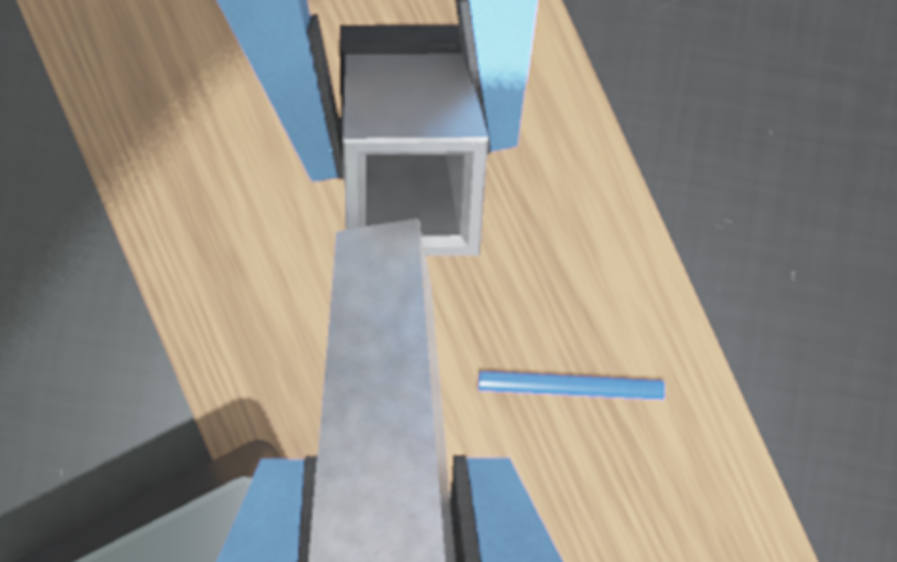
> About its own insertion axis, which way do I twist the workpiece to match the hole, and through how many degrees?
Clockwise, through 10 degrees.
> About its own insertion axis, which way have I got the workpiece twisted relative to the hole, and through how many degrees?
Counterclockwise, through 10 degrees.
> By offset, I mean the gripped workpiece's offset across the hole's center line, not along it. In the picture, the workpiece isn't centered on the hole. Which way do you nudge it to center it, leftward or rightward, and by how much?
Rightward, 5.8 mm
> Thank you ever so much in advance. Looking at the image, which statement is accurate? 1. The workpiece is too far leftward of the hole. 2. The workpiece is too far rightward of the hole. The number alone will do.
1
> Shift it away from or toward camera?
Toward
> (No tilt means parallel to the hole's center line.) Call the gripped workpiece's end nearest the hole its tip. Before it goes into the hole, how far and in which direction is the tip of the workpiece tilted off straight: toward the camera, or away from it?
2° away from the camera
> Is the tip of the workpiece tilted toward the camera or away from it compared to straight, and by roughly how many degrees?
Away from the camera, 2°
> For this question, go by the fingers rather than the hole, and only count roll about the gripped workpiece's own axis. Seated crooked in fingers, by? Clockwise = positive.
-10°
